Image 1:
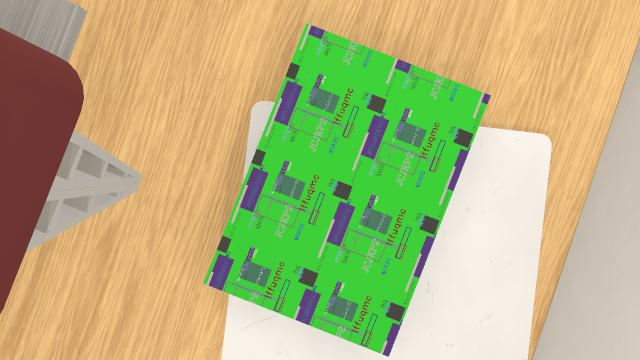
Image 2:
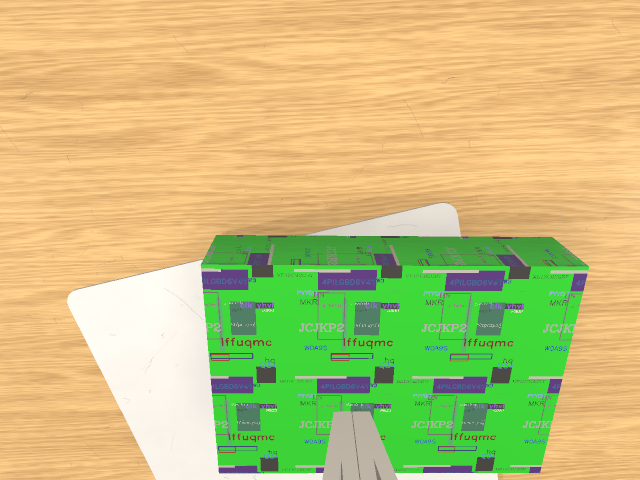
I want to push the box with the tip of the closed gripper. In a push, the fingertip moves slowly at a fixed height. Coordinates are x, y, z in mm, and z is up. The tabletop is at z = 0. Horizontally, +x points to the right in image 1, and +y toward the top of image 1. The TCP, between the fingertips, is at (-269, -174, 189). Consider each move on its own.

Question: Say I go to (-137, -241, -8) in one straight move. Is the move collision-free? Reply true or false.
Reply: false

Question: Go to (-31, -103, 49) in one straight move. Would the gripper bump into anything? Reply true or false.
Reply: false

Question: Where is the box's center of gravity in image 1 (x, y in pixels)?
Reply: (346, 189)

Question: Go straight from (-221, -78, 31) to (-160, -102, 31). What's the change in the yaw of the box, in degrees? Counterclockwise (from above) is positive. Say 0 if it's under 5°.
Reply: -17

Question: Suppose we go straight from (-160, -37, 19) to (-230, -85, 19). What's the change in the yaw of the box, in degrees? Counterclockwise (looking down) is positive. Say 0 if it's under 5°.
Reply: 21

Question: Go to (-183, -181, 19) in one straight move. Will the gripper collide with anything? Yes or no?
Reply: Yes

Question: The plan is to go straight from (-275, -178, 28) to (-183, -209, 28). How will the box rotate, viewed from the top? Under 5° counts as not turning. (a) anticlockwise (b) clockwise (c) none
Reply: a

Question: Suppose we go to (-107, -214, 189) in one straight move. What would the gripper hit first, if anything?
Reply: Nothing

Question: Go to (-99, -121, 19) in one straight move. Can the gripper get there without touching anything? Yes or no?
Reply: No

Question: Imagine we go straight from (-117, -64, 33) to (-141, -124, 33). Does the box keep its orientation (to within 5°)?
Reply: Yes.
